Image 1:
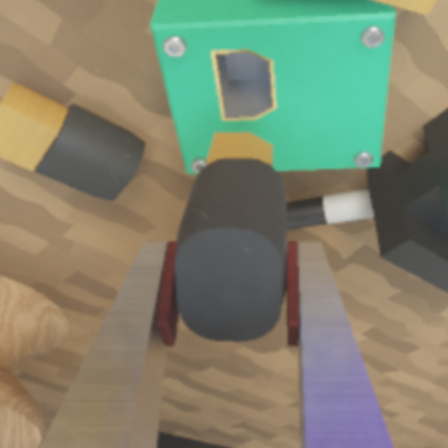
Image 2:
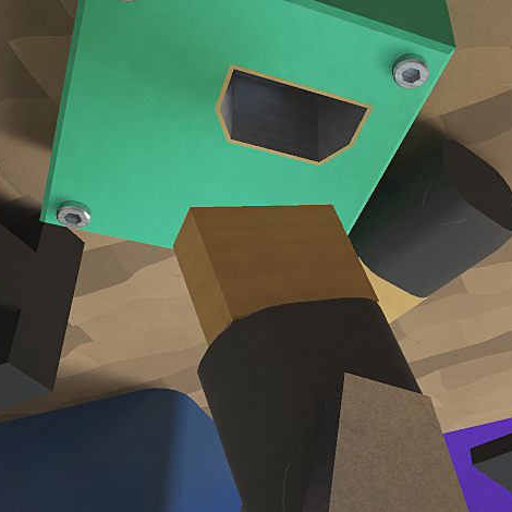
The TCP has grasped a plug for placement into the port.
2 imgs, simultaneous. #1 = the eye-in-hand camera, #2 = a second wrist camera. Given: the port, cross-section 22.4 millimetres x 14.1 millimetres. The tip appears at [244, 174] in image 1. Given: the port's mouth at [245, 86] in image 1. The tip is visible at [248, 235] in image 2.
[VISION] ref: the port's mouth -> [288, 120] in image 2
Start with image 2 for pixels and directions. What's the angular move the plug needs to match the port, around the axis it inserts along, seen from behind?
3 degrees counterclockwise
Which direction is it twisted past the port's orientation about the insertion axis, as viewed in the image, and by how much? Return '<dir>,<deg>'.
clockwise,3
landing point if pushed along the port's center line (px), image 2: [253, 112]
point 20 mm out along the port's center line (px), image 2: [288, 208]
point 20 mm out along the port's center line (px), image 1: [242, 137]
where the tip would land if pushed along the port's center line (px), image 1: [248, 102]
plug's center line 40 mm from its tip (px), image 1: [231, 273]
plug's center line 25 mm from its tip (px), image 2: [310, 387]
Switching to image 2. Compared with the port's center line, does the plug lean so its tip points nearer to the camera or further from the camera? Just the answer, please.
nearer
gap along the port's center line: 26.8 mm
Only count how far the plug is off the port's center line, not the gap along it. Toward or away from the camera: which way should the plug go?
Away from the camera
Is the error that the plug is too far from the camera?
No
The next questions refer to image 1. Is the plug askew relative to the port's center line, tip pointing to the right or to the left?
right
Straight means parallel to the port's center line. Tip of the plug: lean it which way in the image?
Left
